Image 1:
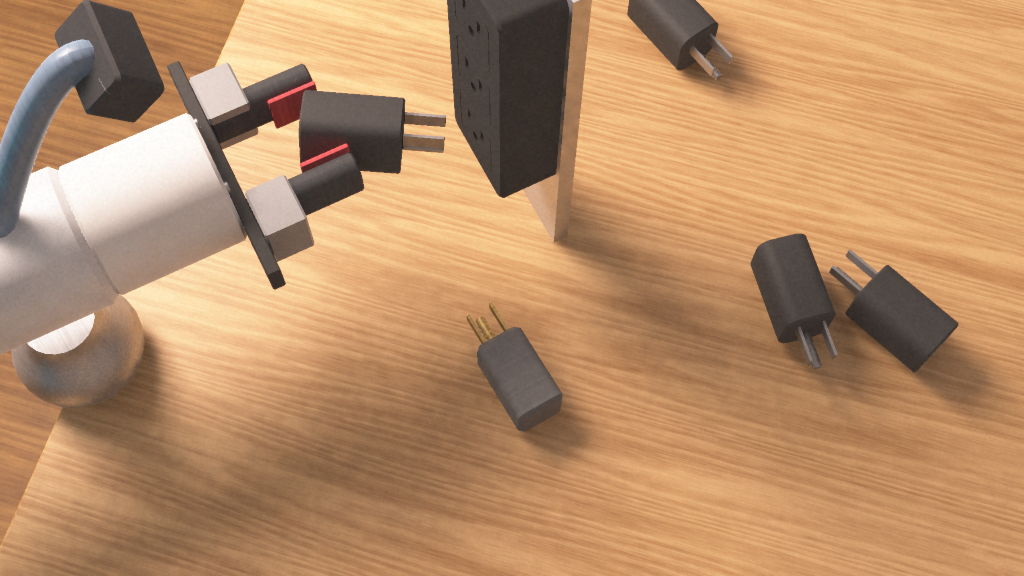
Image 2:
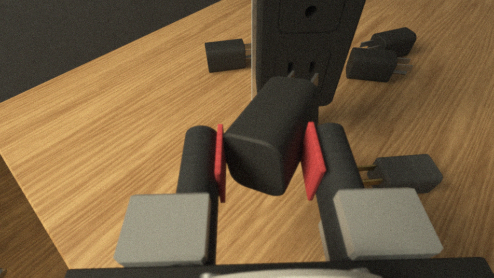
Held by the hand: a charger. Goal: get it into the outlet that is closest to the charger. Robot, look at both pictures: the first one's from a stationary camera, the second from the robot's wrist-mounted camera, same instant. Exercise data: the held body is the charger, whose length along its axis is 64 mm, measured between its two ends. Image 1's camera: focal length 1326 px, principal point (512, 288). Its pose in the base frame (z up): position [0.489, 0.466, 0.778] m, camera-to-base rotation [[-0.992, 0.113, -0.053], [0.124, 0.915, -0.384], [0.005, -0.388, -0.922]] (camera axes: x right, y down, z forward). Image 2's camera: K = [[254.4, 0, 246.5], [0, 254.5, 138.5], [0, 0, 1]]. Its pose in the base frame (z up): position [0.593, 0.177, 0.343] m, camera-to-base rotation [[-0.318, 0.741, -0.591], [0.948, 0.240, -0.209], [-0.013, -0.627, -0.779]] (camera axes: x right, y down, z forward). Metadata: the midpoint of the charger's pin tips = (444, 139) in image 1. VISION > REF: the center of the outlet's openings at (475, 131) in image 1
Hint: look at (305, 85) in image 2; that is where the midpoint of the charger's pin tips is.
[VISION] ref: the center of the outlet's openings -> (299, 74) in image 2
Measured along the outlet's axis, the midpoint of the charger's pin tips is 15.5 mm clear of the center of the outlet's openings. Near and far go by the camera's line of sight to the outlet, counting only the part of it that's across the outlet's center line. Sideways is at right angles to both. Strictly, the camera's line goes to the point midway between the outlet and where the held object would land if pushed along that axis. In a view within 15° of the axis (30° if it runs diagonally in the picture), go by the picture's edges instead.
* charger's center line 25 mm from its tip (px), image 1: (389, 135)
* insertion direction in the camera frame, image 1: [0.89, -0.42, 0.18]
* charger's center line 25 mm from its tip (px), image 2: (288, 111)
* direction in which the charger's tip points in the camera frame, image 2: [0.47, -0.64, 0.61]
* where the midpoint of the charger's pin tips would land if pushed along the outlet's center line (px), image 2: (300, 68)
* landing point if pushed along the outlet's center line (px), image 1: (475, 125)

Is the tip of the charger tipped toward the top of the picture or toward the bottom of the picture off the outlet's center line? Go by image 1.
down

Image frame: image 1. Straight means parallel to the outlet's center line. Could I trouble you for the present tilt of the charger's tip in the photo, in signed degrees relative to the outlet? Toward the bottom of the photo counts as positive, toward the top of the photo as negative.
+28°

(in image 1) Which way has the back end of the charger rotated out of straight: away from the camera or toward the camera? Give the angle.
Away from the camera, 10°

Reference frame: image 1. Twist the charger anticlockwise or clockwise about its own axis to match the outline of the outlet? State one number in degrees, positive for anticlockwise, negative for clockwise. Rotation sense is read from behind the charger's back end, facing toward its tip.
-11

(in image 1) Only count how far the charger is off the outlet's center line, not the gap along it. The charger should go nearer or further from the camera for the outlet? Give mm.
Further, 4.1 mm.

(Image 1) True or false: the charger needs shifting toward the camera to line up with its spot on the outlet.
False

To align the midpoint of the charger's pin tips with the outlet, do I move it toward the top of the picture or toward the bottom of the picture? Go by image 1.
down

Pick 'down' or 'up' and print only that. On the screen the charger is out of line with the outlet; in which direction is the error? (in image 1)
up
